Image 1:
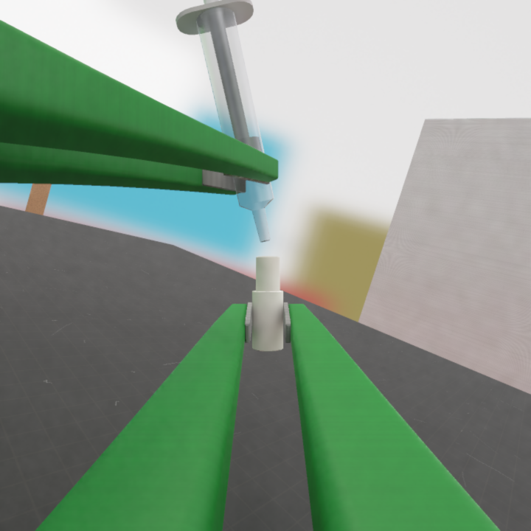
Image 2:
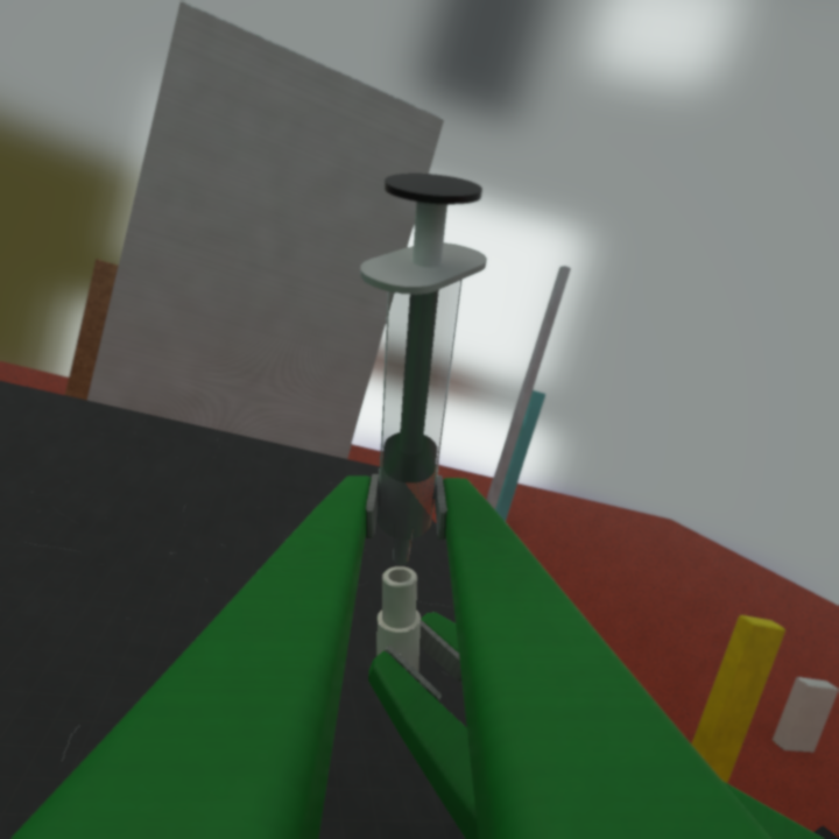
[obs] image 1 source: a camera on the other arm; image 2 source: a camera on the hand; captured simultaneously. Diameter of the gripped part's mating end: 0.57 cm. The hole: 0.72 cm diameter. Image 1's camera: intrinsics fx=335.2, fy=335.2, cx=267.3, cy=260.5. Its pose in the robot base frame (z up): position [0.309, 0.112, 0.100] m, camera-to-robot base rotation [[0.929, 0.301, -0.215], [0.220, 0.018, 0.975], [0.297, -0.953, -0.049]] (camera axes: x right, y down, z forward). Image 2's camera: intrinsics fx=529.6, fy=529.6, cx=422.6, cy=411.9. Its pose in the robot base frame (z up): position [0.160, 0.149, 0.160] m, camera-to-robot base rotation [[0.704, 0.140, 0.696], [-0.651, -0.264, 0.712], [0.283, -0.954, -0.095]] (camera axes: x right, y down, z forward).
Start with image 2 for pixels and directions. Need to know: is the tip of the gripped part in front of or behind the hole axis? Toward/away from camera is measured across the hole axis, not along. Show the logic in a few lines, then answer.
Image 2: leading end at [401, 558], hole at [399, 575]
Image 1: leading end at [265, 241], hole at [267, 256]
Let g be the gap along the axis, d the offset away from image 2's camera, and s the offset to the right in image 2
s ≈ 0.3 mm
In image 2 it looks 4.9 mm out along the axis: 0.83 g + 0.56 d = 4.9
In image 1 it looks -1.0 mm across the axis (right is positive): 0.78 d + 0.62 s = -1.0
Solving: g = 6.9 mm, d = -1.5 mm
Answer: In front
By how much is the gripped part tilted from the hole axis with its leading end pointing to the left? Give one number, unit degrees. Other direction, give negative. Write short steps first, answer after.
Leading end at [401, 558]
50 mm back along its center line: [412, 425]
If it were straight, that would be at [404, 399]
The difference has a component of 8.4 px to the right
At about 3.82 px/mm, that's 8.4 / 3.82 = 2.2 mm
Its rear end leans asin(2.2 / 50) = 3° that way, so its leading end points to the left
Answer: +3
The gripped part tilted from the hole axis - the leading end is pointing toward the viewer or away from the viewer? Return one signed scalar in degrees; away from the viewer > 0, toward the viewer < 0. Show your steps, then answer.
If it were straight, the gripped part would be seen about 58° from end-on
It's seen about 40° from end-on
Its rear end leans 58 - 40 = 18° toward the viewer, so its leading end points away from the viewer
Answer: +18
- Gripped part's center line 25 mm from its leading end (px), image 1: [252, 184]
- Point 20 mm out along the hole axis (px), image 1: [267, 212]
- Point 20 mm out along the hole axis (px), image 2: [400, 517]
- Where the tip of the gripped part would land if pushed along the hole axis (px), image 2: [400, 578]
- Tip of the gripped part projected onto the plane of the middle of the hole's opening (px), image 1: [265, 256]
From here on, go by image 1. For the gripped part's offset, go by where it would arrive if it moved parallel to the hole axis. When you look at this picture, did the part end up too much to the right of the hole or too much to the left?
left
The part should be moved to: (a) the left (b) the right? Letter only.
b
